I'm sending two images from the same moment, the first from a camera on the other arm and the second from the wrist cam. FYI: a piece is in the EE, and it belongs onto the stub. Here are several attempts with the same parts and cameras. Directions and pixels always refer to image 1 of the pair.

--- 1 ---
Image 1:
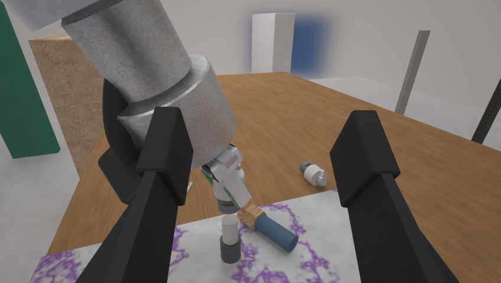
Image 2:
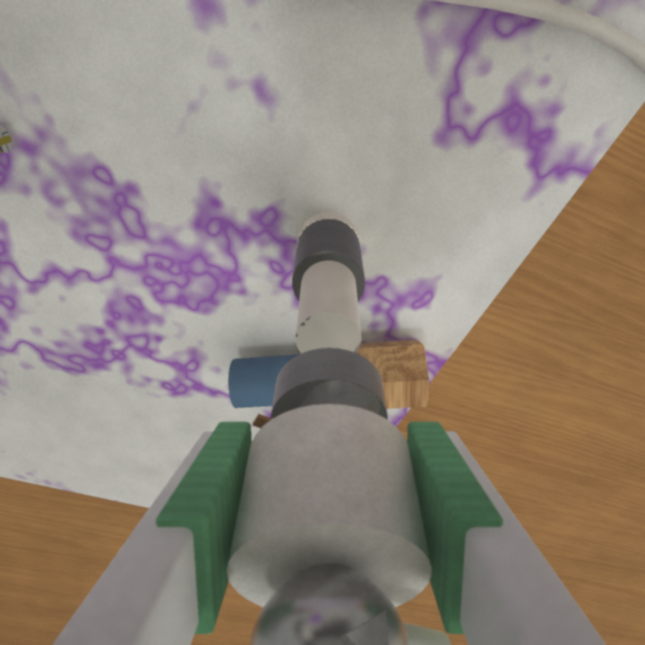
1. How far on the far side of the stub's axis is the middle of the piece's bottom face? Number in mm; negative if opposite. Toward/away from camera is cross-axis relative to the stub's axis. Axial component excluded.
+0.4

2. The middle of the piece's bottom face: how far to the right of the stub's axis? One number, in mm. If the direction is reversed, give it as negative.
+0.1

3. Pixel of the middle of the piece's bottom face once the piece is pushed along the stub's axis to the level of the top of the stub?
[229, 219]

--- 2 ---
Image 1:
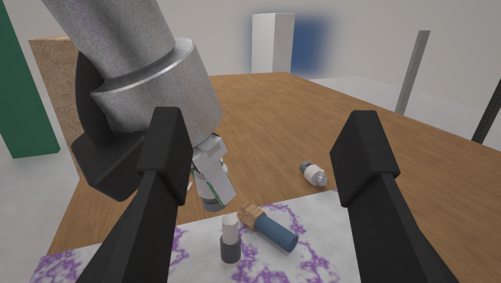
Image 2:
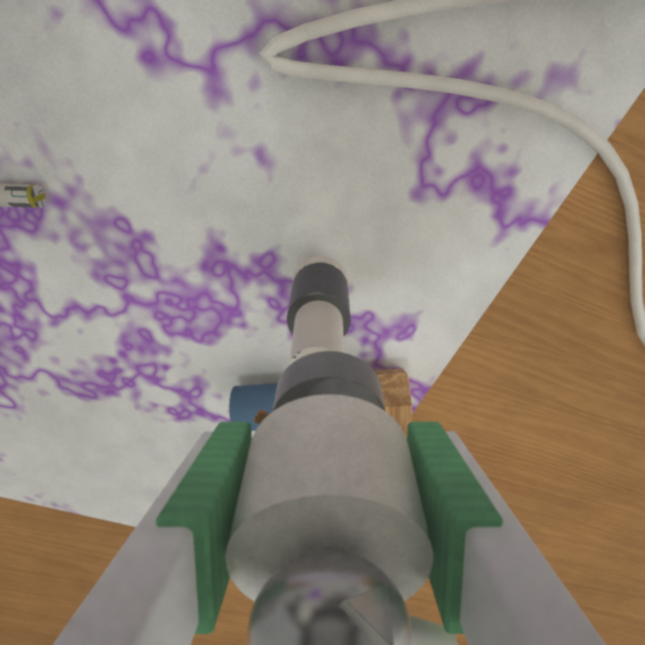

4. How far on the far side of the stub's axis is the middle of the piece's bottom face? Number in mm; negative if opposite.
-5.0

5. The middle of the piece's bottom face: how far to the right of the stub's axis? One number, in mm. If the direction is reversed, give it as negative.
-14.4

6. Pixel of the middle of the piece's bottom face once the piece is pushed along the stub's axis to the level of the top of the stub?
[216, 223]

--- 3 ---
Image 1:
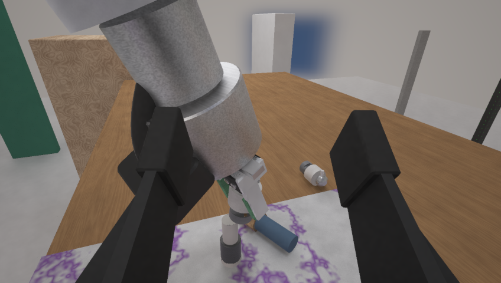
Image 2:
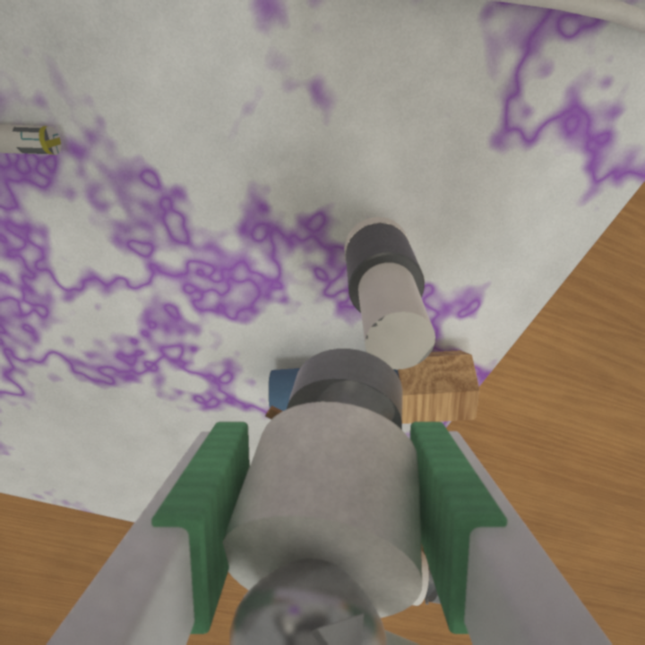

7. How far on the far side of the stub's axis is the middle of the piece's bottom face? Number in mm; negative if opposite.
-8.1

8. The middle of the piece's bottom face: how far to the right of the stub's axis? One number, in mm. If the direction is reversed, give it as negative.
+12.0

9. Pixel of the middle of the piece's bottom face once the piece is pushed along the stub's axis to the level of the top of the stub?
[240, 224]

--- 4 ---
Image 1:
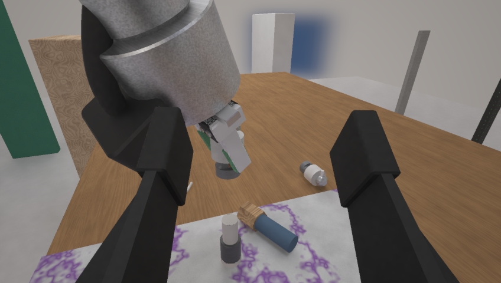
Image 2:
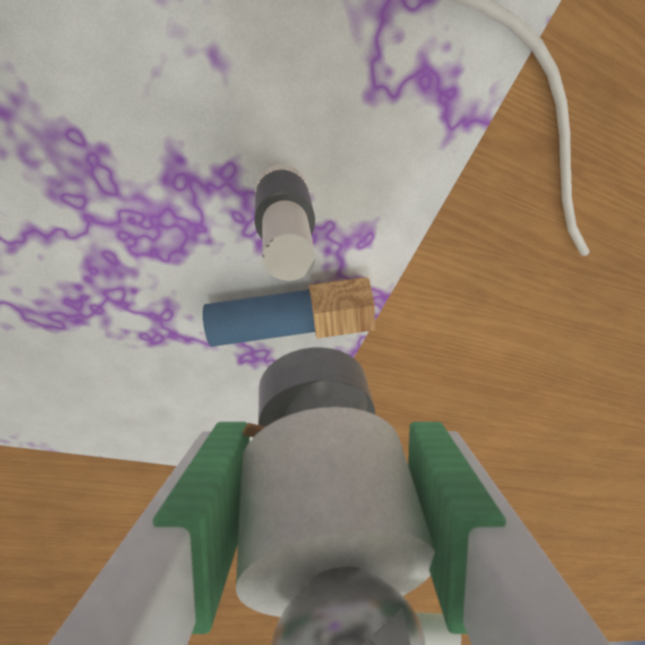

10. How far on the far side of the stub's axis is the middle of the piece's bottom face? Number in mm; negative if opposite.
+3.1

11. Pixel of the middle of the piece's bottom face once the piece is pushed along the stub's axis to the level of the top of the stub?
[229, 217]

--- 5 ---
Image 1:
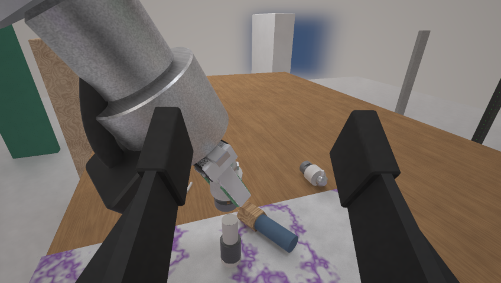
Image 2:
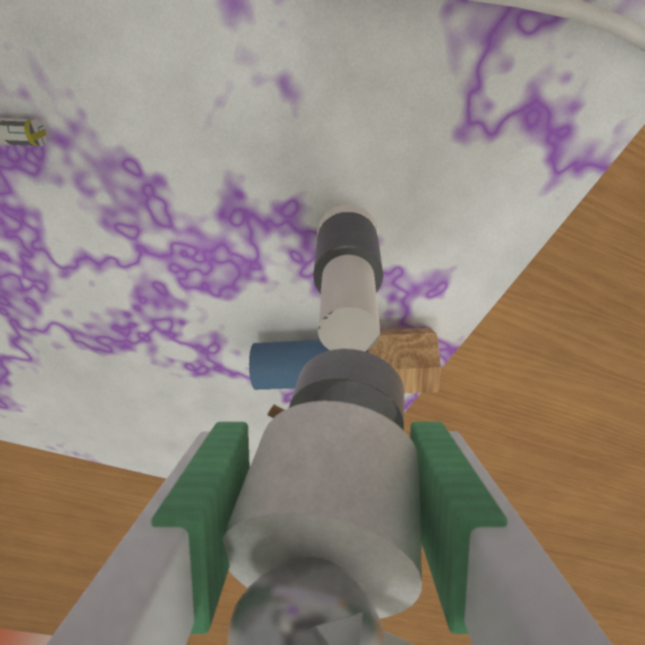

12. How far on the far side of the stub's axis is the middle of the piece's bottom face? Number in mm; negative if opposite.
-2.0

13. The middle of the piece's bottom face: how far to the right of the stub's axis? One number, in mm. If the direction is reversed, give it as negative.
-2.9

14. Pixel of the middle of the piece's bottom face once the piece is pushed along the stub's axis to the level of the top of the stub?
[227, 220]
